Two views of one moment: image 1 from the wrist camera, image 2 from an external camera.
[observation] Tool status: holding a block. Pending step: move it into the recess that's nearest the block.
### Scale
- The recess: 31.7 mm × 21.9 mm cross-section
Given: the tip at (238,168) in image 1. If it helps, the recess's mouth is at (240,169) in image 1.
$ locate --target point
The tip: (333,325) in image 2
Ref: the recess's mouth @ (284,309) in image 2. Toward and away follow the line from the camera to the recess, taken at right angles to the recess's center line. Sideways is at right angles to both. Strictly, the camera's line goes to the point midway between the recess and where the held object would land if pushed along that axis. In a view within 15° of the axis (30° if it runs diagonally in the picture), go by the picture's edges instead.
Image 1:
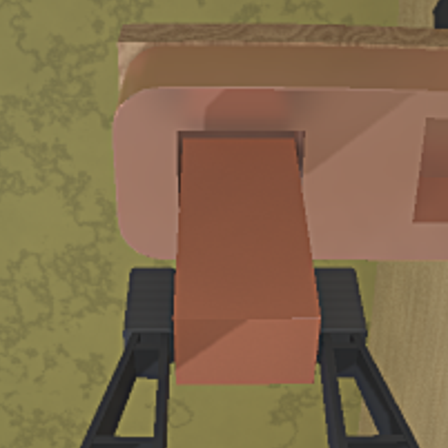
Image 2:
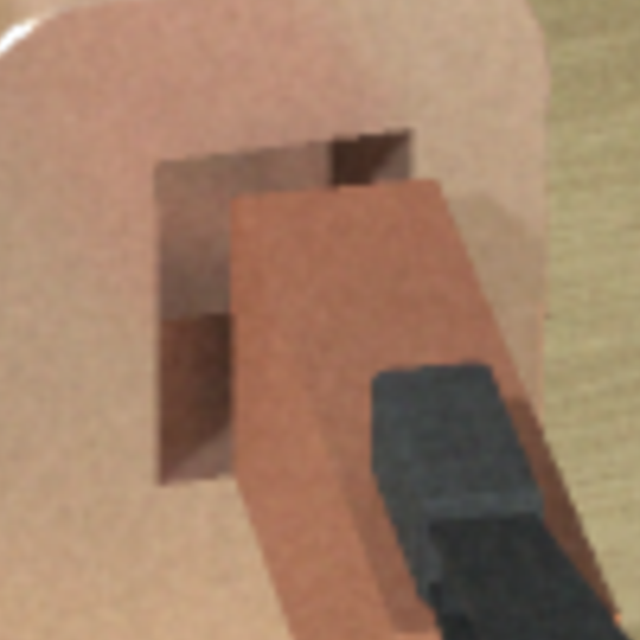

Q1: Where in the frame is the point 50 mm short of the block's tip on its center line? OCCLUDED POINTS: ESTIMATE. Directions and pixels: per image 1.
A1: (243,298)
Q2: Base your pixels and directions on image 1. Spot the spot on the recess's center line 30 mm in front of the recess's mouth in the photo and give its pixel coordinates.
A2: (243,232)
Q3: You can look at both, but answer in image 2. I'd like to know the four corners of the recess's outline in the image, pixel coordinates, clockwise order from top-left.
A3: (154,162), (413,128), (410,452), (158,486)
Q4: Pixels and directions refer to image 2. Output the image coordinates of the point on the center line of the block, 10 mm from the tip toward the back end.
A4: (357,388)
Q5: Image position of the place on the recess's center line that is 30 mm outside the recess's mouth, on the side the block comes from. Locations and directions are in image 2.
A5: (381,497)
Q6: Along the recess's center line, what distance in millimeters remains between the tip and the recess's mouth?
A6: 4.6 mm
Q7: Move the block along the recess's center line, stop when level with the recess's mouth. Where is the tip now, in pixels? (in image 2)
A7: (318,297)
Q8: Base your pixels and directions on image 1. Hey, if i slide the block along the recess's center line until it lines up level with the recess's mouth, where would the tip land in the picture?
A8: (237,159)
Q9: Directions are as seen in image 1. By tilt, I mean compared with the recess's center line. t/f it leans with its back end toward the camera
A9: false
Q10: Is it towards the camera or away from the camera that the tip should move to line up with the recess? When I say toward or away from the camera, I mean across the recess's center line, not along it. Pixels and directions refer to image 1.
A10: Away
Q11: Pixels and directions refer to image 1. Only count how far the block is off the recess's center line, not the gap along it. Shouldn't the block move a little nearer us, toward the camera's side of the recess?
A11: No
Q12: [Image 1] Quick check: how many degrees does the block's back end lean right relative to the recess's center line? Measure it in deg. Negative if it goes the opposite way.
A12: 0
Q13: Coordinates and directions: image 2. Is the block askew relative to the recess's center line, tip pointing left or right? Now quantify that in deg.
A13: Right, 4°
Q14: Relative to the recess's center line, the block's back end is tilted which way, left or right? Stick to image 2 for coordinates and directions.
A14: Left
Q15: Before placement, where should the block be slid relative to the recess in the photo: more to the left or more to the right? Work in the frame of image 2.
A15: It should be slid more to the left.
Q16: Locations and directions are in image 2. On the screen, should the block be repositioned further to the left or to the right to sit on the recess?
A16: It should be repositioned further to the left.
